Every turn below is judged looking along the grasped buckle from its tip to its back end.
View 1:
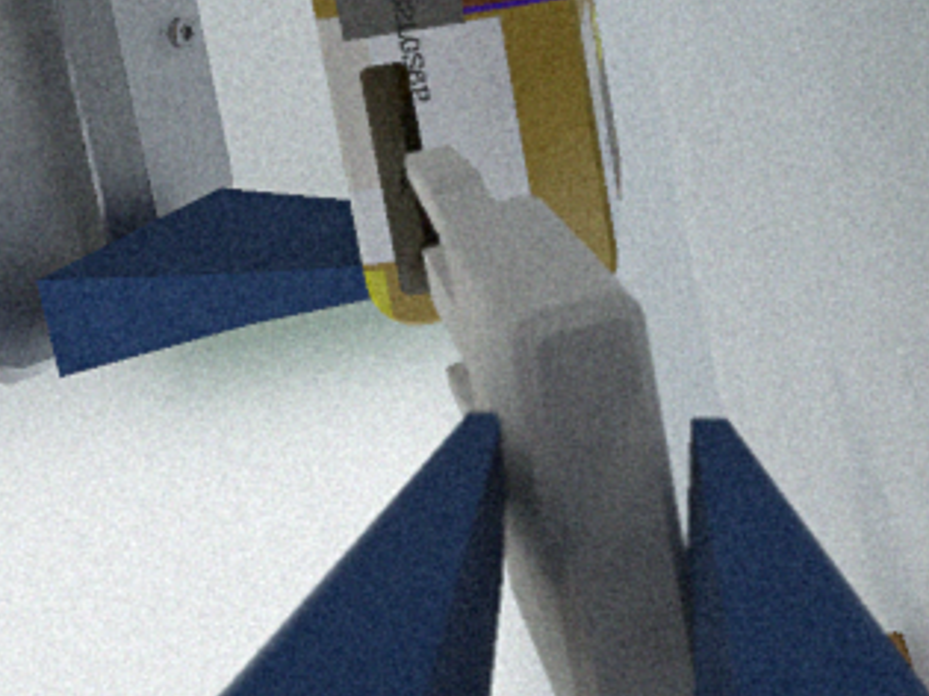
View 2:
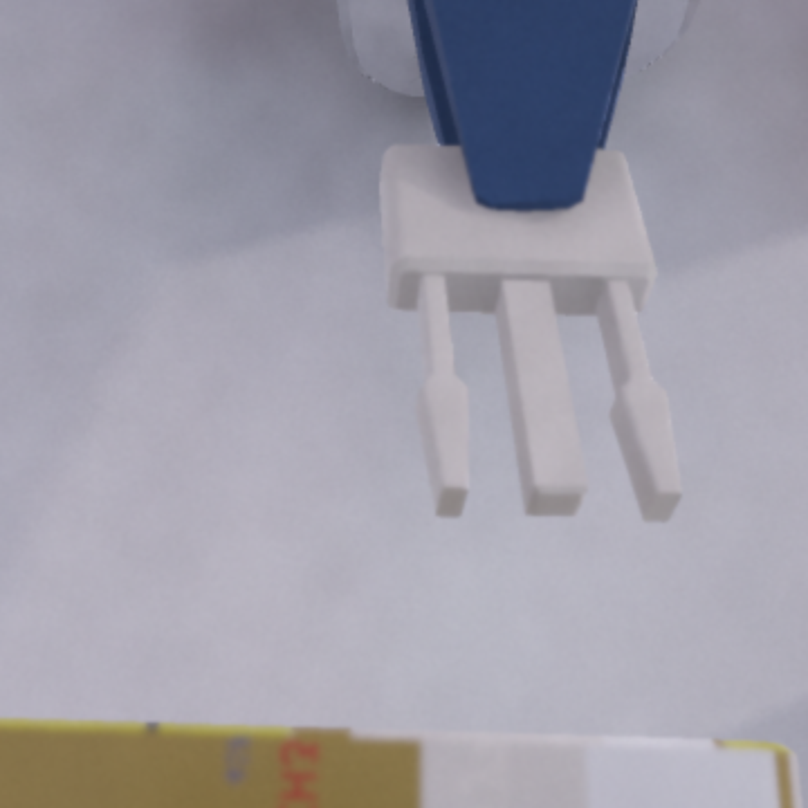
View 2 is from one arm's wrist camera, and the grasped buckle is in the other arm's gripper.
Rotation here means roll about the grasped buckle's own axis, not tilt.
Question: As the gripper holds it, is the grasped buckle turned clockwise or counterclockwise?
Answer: Clockwise
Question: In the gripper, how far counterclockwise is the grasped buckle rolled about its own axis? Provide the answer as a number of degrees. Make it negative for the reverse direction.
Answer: -11
